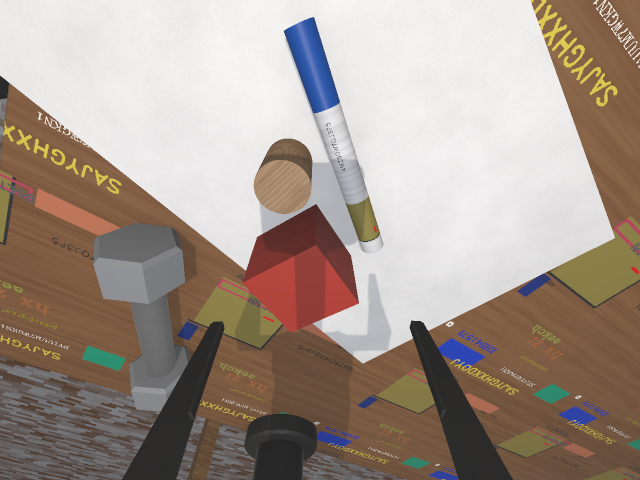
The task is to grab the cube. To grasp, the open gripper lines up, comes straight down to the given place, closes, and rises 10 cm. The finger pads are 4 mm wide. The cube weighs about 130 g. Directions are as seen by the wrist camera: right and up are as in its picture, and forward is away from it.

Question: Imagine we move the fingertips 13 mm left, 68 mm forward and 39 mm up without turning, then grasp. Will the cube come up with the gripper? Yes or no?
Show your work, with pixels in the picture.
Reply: Open fingertips: (237, 233) and (357, 233)
Their height above the table: 25 mm
Way in: clear.
The fingers overlap it by 27 mm from their tips.
They meet a corner or a slope.
That's too steep for friction to hold.
Answer: No

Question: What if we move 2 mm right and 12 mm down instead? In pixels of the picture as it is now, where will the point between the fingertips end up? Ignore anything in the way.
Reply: (321, 352)

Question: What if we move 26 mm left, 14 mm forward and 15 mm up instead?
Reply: (261, 283)
